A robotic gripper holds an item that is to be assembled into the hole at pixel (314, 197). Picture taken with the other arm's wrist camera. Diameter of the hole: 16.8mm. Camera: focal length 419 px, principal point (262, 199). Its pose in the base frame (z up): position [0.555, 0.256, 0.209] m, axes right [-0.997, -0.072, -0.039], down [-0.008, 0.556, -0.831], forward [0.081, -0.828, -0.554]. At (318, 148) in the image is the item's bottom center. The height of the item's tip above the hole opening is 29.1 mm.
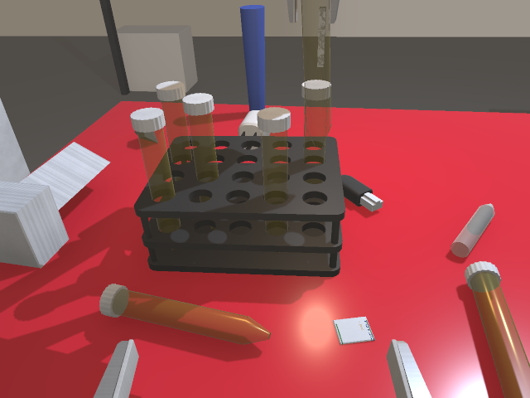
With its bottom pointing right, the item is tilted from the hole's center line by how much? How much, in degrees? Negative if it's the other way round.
3

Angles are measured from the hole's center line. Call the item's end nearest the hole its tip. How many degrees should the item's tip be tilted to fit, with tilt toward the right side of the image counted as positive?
-3°

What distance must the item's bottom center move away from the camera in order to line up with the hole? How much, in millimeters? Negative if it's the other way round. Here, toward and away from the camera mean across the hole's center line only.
-15.4

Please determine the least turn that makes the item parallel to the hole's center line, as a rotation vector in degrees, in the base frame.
[-7, -3, 0]

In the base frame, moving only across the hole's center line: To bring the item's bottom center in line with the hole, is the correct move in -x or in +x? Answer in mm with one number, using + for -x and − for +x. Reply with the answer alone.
-2.3

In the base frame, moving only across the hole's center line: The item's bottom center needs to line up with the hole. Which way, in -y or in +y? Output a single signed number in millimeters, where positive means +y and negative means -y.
15.3

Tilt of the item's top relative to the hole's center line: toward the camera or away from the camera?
away

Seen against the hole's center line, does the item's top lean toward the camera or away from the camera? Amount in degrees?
7 degrees away

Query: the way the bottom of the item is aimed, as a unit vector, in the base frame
[-0.05, 0.13, -0.99]
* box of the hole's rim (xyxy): [302, 191, 327, 205]
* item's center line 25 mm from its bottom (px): (318, 110)
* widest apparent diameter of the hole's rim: 25 px
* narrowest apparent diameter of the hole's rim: 14 px
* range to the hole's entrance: 28.2 cm
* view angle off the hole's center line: 57 degrees
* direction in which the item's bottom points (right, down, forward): [0.08, 0.90, 0.44]
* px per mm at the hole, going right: 1.5
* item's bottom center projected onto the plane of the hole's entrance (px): (317, 185)
